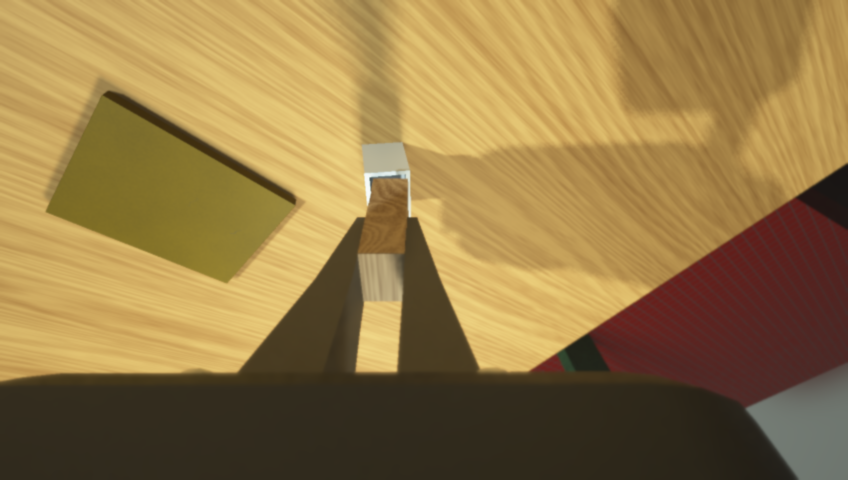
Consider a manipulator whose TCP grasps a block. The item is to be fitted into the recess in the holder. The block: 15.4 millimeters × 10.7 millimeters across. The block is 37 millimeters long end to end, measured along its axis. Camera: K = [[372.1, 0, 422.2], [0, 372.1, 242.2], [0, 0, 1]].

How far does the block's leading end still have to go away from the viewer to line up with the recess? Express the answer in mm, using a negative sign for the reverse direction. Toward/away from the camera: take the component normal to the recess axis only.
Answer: 5.5
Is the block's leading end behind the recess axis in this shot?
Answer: No
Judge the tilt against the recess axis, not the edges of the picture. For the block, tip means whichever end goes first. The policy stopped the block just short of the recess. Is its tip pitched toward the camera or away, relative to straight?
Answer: Its tip is pitched away from the camera.
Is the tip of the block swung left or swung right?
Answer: It's swung right.
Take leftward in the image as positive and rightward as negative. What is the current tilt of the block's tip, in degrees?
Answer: -9°
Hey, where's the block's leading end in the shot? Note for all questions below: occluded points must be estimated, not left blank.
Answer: (391, 200)
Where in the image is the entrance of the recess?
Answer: (388, 196)
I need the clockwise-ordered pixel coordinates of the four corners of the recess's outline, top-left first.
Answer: (368, 176), (406, 174), (406, 215), (372, 218)
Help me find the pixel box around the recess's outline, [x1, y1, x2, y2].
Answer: [368, 174, 406, 218]
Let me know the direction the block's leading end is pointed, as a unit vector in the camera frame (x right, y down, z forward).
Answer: [-0.01, -0.60, 0.80]
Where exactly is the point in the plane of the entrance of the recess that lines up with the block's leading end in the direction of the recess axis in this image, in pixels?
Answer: (388, 183)
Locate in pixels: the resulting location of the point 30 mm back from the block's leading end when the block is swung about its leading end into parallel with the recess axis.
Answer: (403, 266)
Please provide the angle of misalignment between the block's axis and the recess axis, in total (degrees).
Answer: 10°
